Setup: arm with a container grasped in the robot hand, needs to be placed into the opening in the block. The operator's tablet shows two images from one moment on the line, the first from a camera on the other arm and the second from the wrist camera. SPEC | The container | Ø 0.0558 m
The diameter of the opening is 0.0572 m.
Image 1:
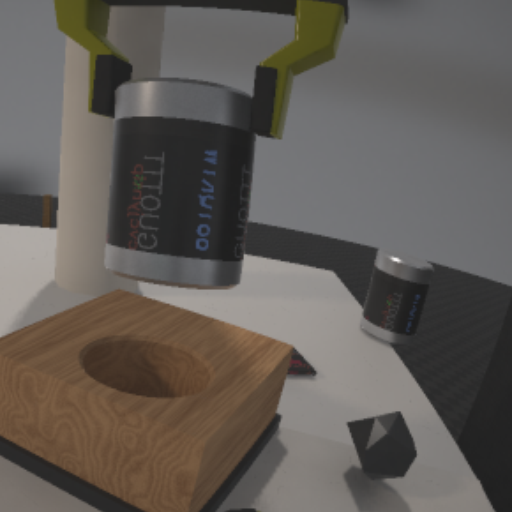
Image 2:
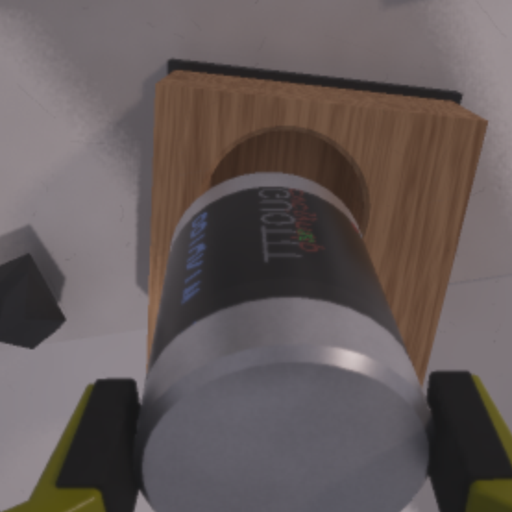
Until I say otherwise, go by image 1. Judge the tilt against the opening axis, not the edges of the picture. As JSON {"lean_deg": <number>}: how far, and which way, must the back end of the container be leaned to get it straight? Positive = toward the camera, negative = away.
{"lean_deg": 8}
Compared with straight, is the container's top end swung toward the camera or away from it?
The top end is swung away from the camera.
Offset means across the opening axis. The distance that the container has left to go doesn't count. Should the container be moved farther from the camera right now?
Yes
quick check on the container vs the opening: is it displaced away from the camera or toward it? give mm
toward the camera, 2 mm
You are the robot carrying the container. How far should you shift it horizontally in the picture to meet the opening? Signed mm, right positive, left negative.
-5 mm
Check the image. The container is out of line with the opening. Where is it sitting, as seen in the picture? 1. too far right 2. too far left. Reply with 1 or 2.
1
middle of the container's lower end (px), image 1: (171, 276)
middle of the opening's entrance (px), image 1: (147, 362)
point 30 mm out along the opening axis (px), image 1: (155, 298)
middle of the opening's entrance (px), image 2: (284, 211)
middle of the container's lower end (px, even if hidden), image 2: (266, 258)
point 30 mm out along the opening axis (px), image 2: (285, 243)
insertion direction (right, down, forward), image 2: [0.00, -0.39, 0.92]
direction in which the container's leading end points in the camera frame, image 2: [-0.06, -0.50, 0.86]
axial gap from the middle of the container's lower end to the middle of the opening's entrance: 41 mm
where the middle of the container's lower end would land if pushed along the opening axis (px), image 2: (268, 212)
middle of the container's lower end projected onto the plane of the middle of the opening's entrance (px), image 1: (159, 366)
